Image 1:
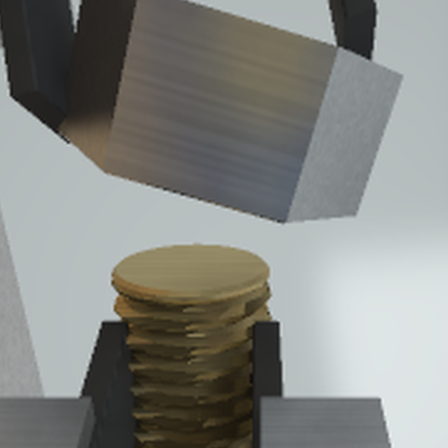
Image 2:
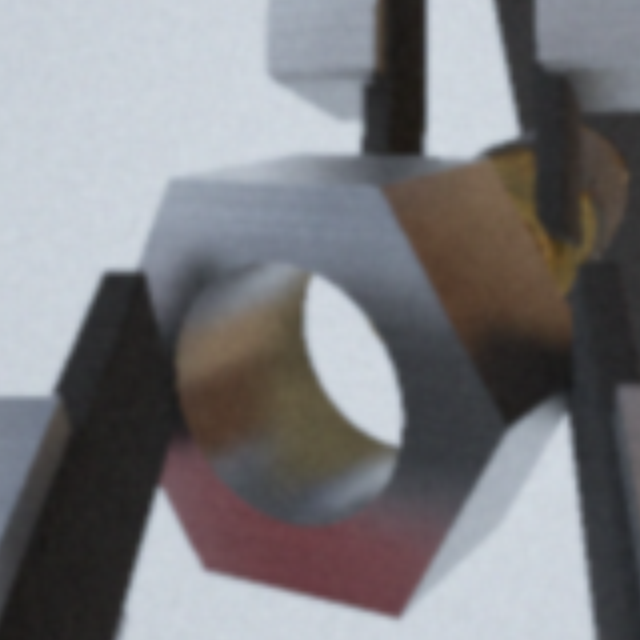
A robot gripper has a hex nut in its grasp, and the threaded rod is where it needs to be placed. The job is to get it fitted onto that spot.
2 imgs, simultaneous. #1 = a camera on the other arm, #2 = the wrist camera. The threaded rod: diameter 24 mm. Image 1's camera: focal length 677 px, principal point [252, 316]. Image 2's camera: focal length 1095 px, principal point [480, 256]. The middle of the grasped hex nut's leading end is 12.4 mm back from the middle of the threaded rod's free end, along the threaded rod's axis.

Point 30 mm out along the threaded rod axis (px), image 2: [375, 347]
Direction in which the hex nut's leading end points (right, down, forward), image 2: [0.45, -0.19, 0.87]
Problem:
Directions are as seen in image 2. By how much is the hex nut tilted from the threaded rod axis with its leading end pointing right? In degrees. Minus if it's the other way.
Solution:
16
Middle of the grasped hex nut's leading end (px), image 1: [208, 175]
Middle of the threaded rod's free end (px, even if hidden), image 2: [450, 284]
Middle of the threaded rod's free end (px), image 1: [191, 265]
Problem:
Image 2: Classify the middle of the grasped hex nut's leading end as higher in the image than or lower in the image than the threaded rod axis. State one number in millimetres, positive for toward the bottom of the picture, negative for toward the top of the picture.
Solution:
3.4
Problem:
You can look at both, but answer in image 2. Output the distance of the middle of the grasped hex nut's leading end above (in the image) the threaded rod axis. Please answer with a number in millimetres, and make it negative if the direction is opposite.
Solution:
-3.4
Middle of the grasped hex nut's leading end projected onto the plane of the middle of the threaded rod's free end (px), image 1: [210, 258]
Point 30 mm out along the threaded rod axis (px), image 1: [183, 44]
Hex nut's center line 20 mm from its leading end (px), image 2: [285, 395]
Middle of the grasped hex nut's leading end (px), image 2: [400, 337]
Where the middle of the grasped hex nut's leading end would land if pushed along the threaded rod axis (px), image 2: [429, 312]
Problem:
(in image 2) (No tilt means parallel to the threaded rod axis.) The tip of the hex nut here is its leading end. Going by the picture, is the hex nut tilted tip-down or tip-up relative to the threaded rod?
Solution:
tip-up
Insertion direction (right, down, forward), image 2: [0.20, -0.16, 0.97]
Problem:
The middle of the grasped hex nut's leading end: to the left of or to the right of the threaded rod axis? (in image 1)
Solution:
Right
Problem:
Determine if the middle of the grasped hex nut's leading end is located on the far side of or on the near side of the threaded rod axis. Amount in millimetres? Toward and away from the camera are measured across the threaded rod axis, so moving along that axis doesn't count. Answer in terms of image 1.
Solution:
Far side, 3.0 mm
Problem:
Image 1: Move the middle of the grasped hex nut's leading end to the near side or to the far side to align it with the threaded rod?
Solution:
Near side
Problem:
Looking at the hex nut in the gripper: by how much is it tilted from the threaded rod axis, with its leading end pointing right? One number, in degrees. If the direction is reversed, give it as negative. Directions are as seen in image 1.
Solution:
-16
